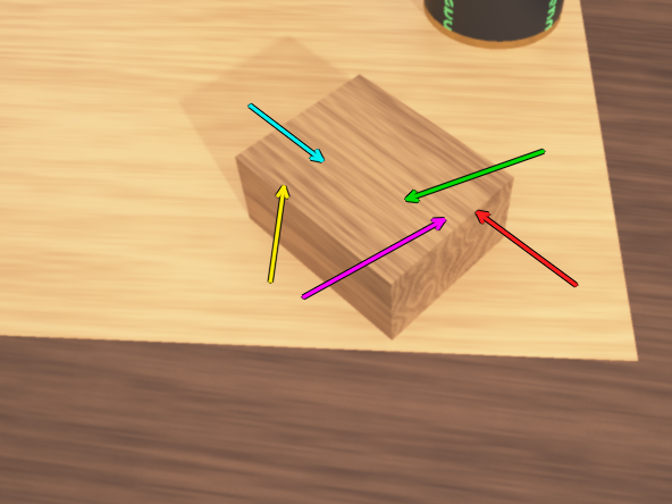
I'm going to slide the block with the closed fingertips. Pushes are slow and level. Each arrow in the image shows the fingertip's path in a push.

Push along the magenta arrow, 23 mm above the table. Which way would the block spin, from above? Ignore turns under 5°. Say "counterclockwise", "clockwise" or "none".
counterclockwise

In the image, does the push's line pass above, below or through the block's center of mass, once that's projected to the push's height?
Below it

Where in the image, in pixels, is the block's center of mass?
(374, 198)

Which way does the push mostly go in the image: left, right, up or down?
right

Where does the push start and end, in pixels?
From (303, 296) to (443, 219)
